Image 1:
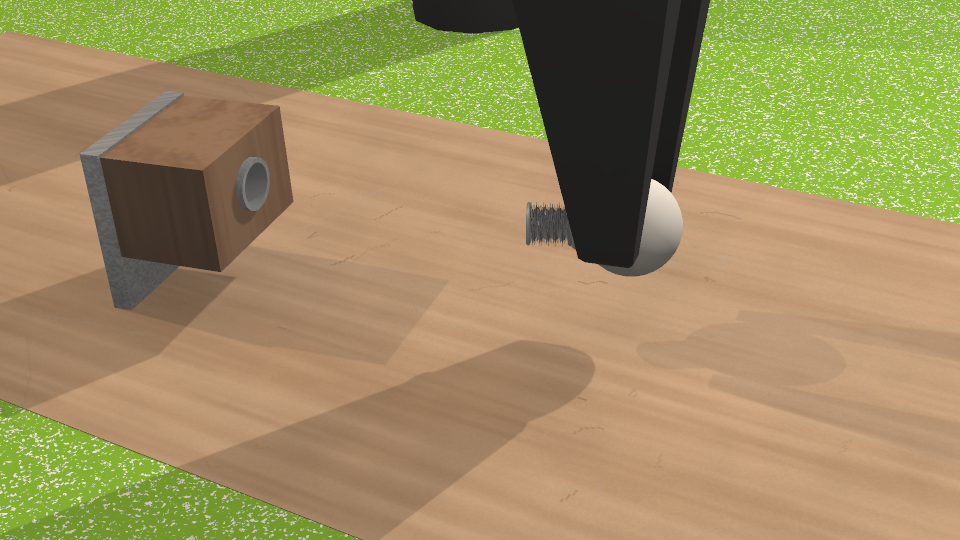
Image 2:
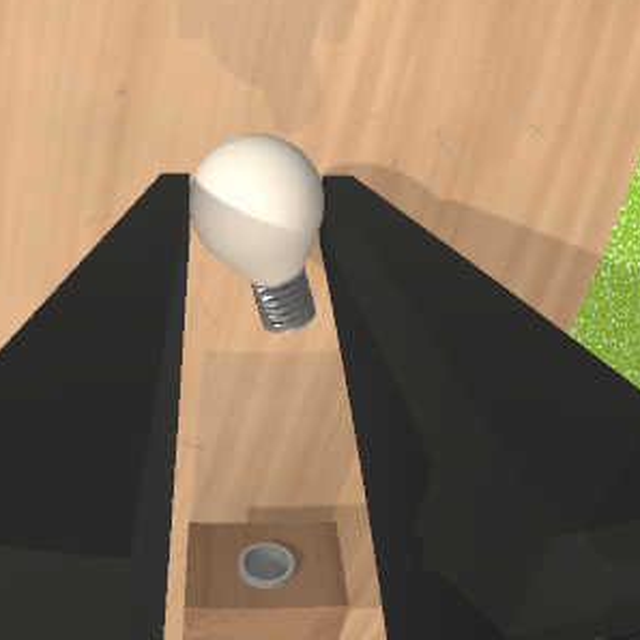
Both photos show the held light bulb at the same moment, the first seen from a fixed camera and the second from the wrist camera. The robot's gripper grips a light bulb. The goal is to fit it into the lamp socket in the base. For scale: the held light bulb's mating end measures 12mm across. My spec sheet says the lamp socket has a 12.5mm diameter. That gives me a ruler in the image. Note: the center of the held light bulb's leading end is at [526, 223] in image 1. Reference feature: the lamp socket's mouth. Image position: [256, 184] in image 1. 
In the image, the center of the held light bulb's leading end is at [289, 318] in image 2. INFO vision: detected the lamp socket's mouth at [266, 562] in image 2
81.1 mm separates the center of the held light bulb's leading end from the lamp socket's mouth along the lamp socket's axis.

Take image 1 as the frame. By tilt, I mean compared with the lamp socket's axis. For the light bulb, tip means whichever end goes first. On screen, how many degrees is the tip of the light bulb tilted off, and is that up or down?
6.3°, down
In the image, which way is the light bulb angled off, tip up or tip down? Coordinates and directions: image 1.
Tip down
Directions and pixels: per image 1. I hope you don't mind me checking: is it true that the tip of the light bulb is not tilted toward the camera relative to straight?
No
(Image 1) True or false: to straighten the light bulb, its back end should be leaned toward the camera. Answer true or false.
true
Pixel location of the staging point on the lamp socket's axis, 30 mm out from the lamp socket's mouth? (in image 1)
[351, 196]
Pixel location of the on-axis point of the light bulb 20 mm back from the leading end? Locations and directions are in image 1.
[602, 225]
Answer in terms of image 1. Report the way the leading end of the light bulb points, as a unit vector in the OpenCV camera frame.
[-1.00, -0.02, 0.07]
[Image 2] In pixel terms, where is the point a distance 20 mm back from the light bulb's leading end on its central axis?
[266, 235]
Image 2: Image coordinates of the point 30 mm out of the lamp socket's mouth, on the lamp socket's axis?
[275, 491]
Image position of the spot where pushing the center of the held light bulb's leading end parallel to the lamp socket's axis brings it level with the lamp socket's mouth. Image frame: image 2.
[264, 558]
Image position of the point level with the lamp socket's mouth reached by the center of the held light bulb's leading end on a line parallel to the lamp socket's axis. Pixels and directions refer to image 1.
[257, 188]
